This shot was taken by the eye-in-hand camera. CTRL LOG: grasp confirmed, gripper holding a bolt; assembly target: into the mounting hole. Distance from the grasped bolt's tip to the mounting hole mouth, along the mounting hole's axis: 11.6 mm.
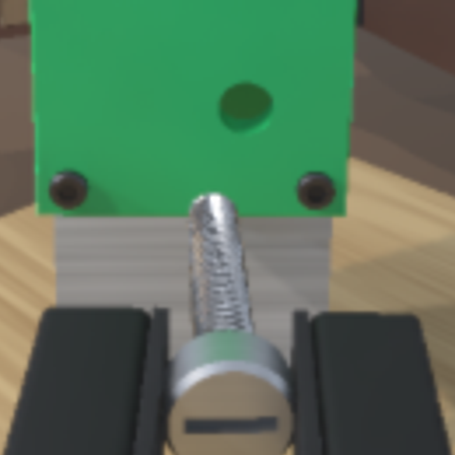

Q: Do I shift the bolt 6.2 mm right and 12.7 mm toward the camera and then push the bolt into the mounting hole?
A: Yes. It's already straight, so go ahead.
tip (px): (213, 215)
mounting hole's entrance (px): (245, 108)
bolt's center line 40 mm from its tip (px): (226, 371)
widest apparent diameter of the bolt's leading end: 49 px
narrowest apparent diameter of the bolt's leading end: 45 px
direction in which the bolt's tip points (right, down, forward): [-0.05, -0.23, 0.97]
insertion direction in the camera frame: [-0.02, -0.26, 0.97]
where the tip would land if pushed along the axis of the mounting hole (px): (212, 181)
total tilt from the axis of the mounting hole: 2 degrees
